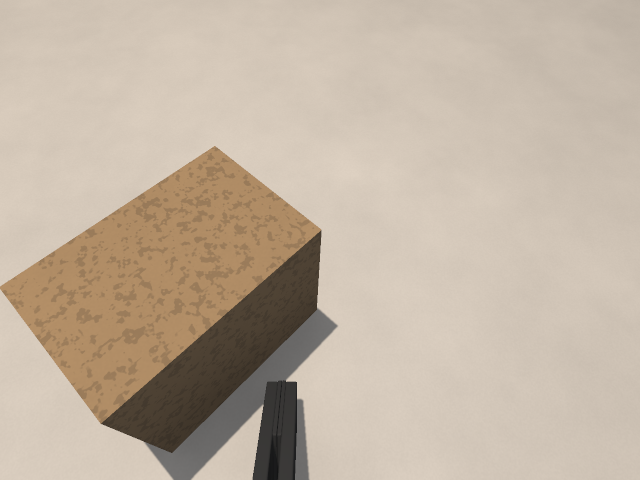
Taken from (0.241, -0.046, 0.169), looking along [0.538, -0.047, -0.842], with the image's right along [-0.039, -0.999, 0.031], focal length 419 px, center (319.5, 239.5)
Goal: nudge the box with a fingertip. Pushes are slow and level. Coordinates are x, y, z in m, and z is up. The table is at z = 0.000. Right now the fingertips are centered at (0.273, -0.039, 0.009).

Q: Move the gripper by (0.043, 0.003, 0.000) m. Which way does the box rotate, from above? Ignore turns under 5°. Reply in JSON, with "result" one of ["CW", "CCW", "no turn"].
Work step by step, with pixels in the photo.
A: The push goes from (282, 403) to (275, 295).
In the photo, it goes mostly up.
The center of mass is at (193, 301). Projected to the push's height, it's at (205, 324).
The push's line passes right of the center of mass.
Pushing up, right of the center of mass, turns it counterclockwise.
Answer: {"result": "CCW"}

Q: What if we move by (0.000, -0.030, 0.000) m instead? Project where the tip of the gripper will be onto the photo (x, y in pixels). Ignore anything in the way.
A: (365, 401)

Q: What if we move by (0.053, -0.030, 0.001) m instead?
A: (352, 272)
